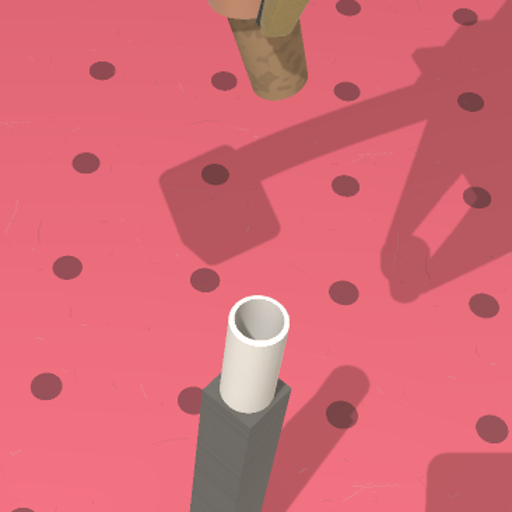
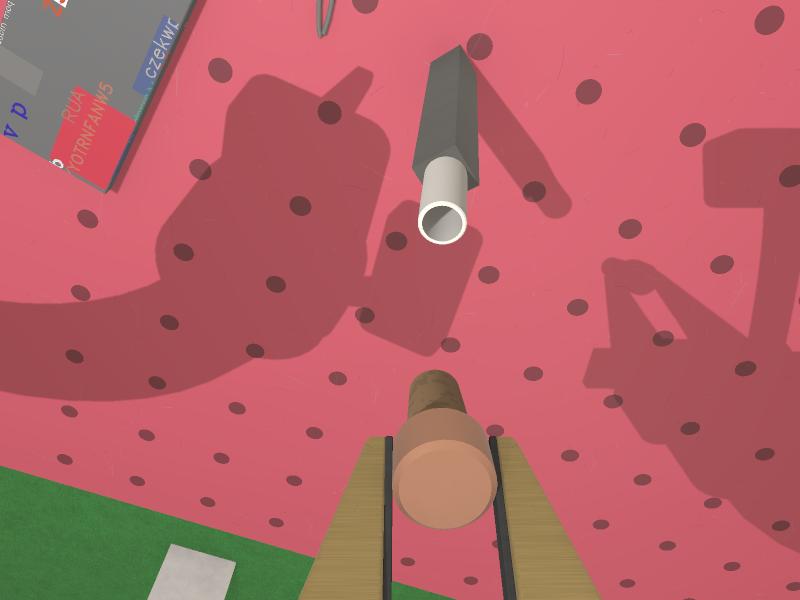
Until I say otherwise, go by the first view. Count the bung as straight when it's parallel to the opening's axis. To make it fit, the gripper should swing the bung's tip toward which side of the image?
Left
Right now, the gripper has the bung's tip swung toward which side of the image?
Right
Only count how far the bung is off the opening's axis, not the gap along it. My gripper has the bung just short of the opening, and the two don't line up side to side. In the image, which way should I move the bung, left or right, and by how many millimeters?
Right, 3.7 mm
